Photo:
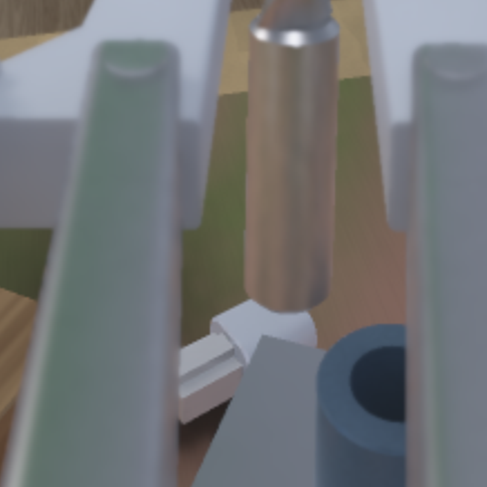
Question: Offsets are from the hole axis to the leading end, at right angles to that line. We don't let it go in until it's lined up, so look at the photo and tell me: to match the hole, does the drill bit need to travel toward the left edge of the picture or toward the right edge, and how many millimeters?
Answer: Toward the right edge, 14 mm
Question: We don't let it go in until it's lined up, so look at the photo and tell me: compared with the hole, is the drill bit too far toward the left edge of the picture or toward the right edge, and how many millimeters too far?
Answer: Toward the left edge, 14 mm
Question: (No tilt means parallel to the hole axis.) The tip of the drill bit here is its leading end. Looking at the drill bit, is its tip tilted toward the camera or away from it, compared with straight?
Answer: toward
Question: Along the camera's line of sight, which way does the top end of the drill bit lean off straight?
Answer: Away from the camera
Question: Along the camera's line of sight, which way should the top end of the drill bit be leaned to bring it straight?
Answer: Toward the camera
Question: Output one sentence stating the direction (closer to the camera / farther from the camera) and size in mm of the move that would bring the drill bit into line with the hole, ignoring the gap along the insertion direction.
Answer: Move it 4 mm closer to the camera.
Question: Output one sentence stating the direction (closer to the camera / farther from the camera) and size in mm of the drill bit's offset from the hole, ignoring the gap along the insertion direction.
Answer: The drill bit is 4 mm farther from the camera.
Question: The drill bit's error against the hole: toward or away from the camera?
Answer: Away
